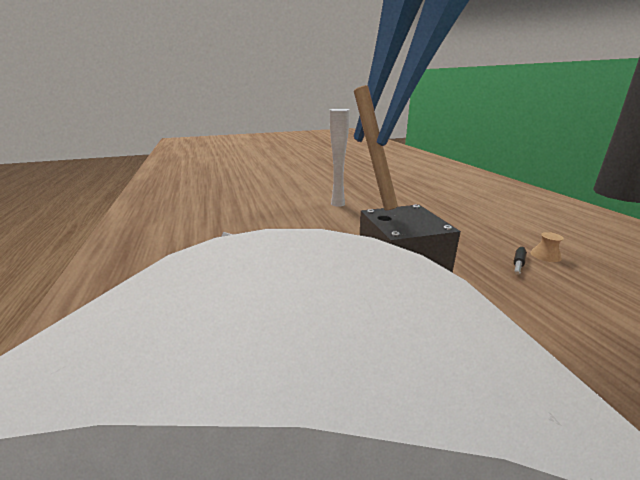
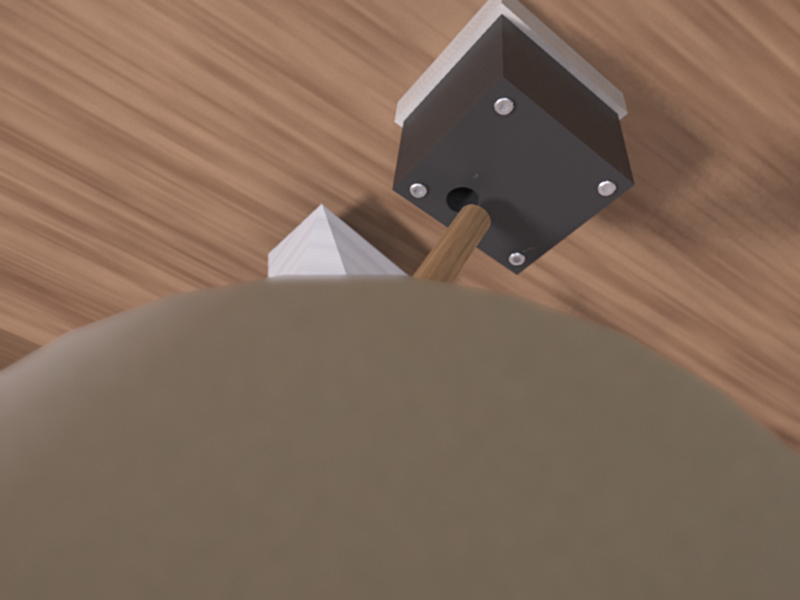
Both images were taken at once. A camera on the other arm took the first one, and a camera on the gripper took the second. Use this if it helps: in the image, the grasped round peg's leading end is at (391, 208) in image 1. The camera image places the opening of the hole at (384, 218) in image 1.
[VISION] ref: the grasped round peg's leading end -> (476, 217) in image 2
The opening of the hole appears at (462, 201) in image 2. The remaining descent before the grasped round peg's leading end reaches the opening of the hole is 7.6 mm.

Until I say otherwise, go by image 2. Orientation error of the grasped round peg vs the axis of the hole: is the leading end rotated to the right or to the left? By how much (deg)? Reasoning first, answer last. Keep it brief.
Leading end at (476, 217)
20 mm back along its center line: (447, 258)
If it were straight, that would be at (474, 264)
The difference has a component of 27.5 px to the left
At about 3.78 px/mm, that's 27.5 / 3.78 = 7.3 mm
Its tail end leans asin(7.3 / 20) = 21° that way, so its leading end points to the right
So: 21 degrees right
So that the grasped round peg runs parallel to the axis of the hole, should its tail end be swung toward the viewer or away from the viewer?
Away
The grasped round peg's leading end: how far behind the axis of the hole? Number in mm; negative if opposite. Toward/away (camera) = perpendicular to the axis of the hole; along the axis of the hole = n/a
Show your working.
Image 2: leading end at (476, 217), hole at (462, 201)
Image 1: leading end at (391, 208), hole at (384, 218)
Let g be the gap along the axis, d the offset away from image 2's camera, and s the offset to the right in image 2
s ≈ 4.0 mm
In image 2 it looks 4.4 mm out along the axis: 0.6 g + 0.8 d - 0.01 s = 4.4
In image 1 it looks 6.5 mm out along the axis: 0.93 g - 0.34 d - 0.15 s = 6.5
Solving: g = 7.6 mm, d = -0.1 mm
So: -0.1
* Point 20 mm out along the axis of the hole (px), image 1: (387, 189)
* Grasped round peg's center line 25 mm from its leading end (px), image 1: (381, 171)
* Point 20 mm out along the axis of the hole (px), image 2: (460, 245)
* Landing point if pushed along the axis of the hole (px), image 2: (476, 201)
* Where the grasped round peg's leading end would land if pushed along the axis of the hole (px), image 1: (390, 219)
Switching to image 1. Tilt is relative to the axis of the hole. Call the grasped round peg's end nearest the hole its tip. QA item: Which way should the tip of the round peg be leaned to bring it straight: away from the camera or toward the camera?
The tip should be leaned 11° away from the camera.
